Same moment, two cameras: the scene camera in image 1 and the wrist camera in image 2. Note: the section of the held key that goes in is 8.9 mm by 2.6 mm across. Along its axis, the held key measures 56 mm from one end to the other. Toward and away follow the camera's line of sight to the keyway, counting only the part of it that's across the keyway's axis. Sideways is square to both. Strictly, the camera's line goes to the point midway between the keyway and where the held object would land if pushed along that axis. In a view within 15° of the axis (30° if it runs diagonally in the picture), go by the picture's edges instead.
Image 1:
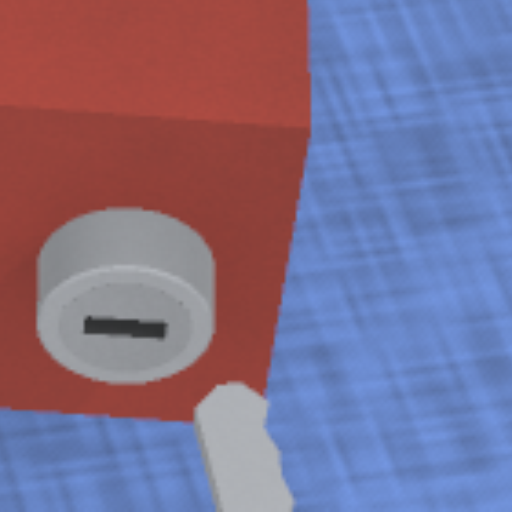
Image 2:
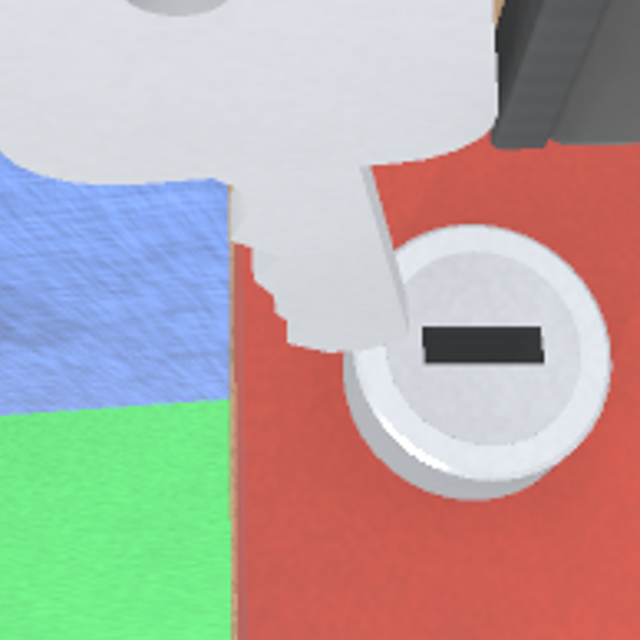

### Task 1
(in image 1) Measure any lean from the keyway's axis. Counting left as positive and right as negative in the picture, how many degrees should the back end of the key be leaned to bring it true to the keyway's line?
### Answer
12°
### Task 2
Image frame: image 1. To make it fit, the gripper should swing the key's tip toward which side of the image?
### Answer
Right
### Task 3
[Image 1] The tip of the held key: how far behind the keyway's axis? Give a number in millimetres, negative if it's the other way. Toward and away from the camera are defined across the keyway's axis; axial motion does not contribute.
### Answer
-0.4
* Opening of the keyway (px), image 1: (125, 327)
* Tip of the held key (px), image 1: (228, 391)
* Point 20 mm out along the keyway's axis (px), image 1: (124, 465)
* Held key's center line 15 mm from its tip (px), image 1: (257, 497)
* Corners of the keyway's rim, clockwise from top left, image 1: (85, 316), (167, 322), (165, 339), (83, 333)
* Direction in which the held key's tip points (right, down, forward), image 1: [-0.17, -0.66, 0.73]
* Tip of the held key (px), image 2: (347, 332)
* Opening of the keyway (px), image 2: (482, 345)
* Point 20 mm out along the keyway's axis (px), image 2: (537, 262)
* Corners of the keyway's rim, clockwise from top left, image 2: (421, 327), (540, 326), (544, 363), (424, 364)
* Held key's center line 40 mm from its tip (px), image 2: (237, 83)
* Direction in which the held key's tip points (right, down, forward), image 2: [0.18, 0.46, 0.87]
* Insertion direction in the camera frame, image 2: [-0.02, 0.46, 0.89]
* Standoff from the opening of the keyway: 9.6 mm
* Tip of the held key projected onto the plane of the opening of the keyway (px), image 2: (336, 367)
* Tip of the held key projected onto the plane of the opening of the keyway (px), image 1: (227, 325)
